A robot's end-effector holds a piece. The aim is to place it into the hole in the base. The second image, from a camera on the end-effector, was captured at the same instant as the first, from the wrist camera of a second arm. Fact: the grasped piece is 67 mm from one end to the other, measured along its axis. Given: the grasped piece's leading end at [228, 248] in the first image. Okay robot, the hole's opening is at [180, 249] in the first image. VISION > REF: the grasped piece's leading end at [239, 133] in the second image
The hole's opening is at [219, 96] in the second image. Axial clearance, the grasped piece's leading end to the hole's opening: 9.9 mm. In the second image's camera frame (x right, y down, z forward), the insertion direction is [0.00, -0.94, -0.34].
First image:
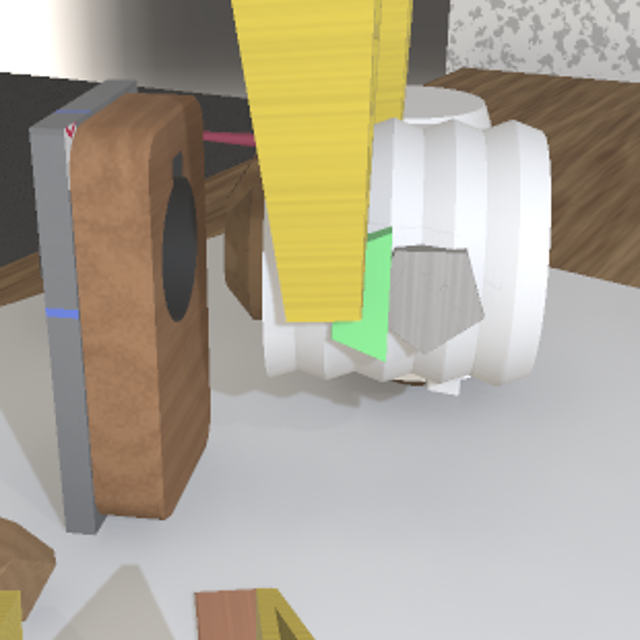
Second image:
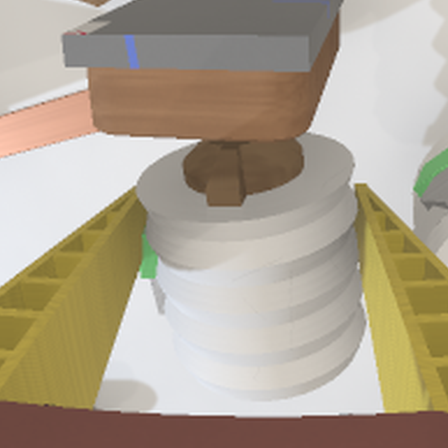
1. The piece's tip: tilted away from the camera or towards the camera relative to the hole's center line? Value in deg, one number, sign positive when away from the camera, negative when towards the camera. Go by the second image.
1
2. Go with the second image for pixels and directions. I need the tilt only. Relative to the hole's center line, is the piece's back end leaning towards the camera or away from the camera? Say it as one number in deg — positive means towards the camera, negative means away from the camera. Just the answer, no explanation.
1
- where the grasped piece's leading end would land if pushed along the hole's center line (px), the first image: [185, 245]
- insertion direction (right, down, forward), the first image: [-0.98, -0.08, 0.16]
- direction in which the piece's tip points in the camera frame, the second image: [-0.09, -0.94, -0.33]
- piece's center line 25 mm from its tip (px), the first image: [339, 251]
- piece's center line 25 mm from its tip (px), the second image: [251, 218]
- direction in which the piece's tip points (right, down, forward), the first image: [-1.00, -0.04, 0.08]
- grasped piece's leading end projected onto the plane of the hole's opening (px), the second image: [237, 96]
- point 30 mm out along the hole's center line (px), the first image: [313, 257]
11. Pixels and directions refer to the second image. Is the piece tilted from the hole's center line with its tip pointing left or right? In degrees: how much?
5° left
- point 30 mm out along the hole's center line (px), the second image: [225, 202]
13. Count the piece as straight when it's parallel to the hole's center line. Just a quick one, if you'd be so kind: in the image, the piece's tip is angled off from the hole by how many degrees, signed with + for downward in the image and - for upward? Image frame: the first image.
+2°
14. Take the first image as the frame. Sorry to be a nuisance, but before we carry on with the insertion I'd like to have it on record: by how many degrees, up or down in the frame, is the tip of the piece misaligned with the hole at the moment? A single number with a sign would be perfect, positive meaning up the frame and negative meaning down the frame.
-2°
